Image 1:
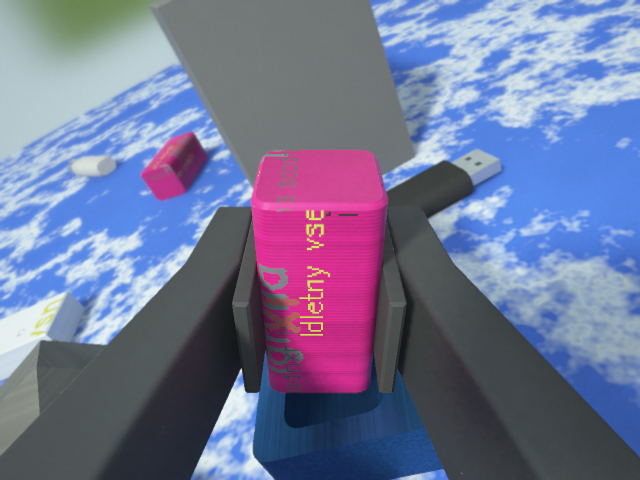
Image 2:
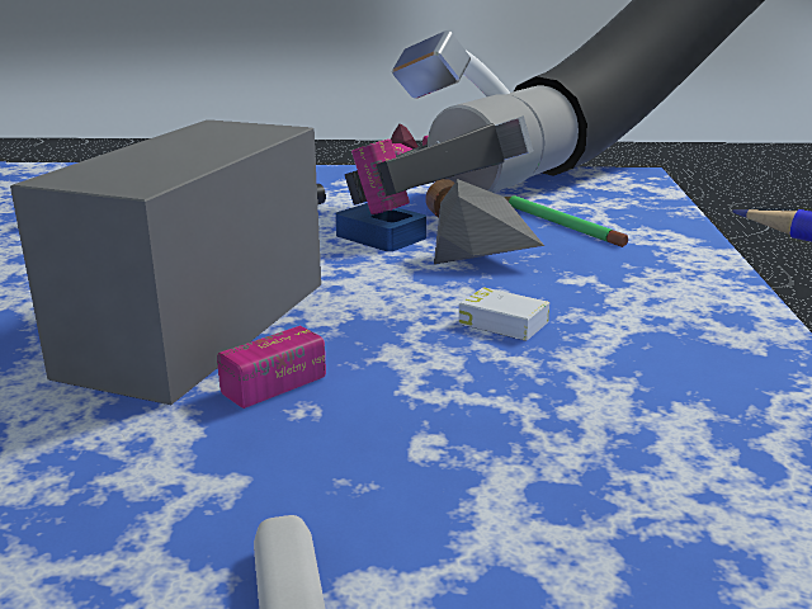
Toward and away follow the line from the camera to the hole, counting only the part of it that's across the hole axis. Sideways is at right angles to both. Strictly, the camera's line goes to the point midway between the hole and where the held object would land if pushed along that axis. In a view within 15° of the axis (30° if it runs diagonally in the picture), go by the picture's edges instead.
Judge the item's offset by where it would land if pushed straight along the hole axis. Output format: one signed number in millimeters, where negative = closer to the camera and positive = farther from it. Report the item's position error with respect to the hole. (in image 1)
1.8
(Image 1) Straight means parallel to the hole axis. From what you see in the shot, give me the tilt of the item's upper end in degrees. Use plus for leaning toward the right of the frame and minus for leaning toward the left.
20.2°
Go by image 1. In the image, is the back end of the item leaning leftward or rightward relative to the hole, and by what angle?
Rightward, 20.2°
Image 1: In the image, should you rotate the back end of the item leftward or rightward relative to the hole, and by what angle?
Leftward, 20.2°
